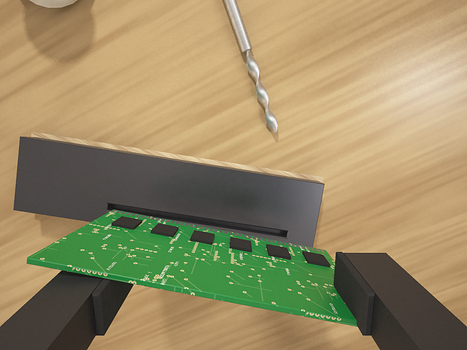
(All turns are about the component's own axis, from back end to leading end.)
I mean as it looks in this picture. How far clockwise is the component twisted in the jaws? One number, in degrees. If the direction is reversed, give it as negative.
+10.9
